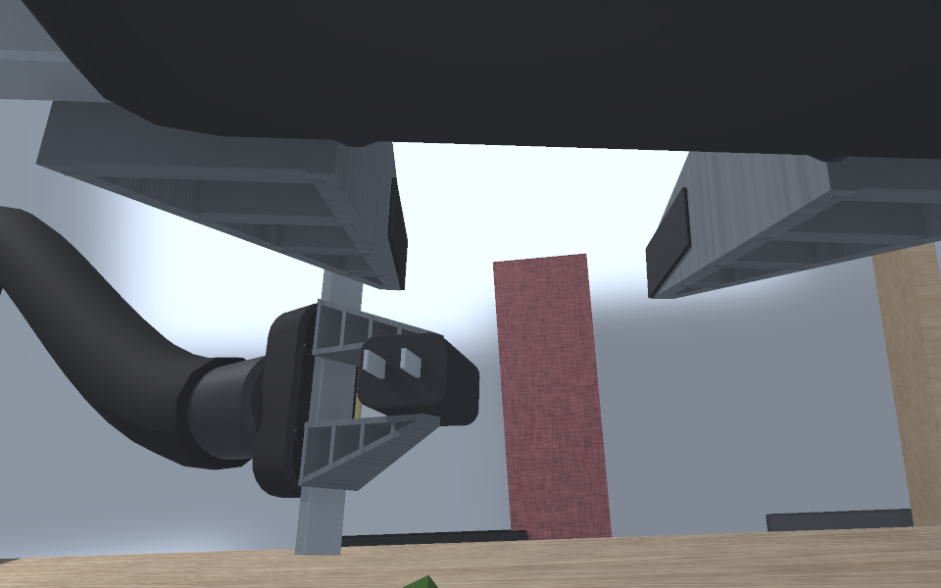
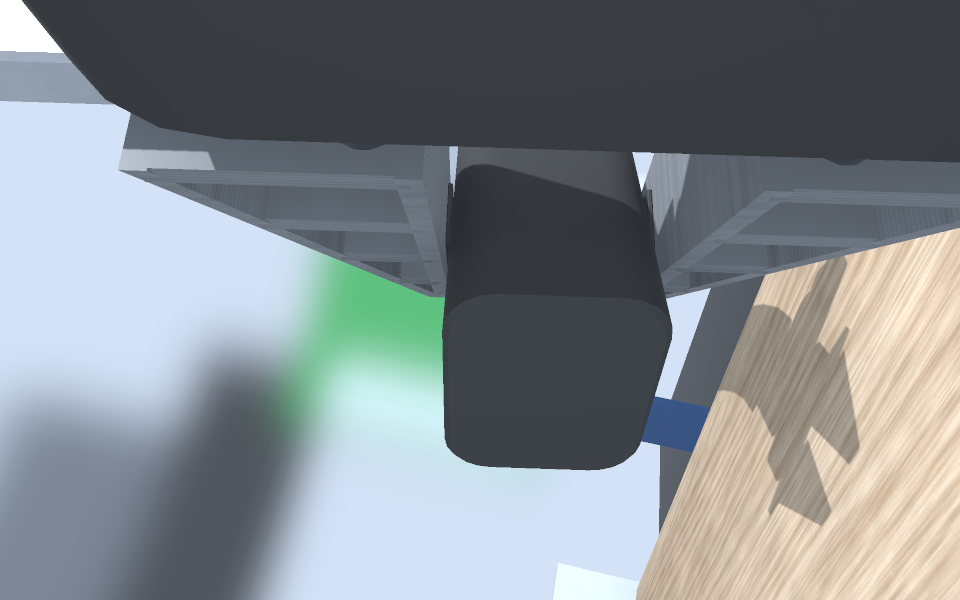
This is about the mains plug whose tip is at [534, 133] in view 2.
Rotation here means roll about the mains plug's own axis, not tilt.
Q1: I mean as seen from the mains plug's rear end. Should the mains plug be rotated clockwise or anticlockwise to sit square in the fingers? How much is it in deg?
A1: 0 degrees
